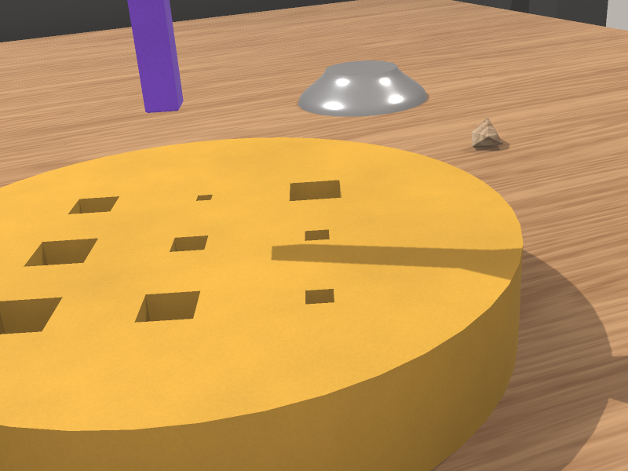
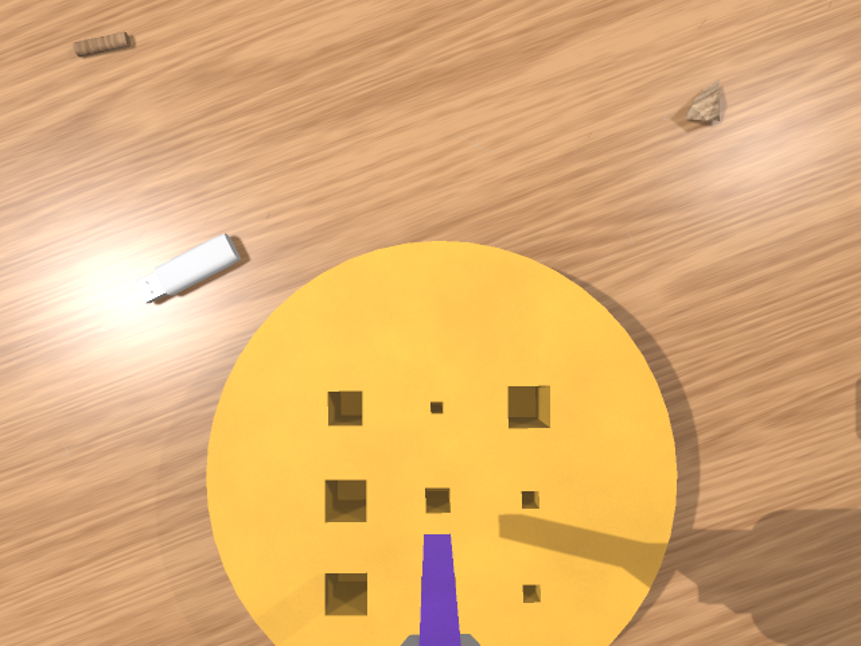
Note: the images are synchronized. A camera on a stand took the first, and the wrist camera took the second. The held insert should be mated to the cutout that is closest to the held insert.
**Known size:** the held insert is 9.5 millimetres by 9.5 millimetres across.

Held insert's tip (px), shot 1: (165, 108)
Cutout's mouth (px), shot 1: (189, 243)
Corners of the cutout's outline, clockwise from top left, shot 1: (174, 237), (208, 235), (204, 249), (169, 251)
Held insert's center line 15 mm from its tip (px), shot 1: (157, 55)
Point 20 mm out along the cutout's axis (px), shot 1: (180, 183)
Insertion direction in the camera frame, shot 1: [0.07, 0.91, 0.41]
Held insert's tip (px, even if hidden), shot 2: (437, 547)
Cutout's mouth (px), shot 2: (437, 500)
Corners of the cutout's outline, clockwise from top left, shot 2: (425, 488), (450, 487), (450, 513), (425, 513)
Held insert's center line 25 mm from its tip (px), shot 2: (438, 578)
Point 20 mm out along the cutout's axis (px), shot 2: (438, 515)
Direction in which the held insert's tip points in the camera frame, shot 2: [0.01, 0.03, 1.00]
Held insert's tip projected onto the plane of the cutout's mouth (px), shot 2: (436, 508)
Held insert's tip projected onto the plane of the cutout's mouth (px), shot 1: (186, 248)

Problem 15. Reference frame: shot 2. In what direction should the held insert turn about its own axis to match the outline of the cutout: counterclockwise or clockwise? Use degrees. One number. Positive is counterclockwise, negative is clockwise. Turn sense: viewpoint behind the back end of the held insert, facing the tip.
-1

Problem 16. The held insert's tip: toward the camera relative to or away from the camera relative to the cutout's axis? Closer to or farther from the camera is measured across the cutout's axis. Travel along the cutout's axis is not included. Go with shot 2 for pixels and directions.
Away

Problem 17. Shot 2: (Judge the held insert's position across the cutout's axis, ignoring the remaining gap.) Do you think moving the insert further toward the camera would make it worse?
No

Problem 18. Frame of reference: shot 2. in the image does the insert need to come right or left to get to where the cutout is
right

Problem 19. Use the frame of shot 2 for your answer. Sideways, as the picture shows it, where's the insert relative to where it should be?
Too far left
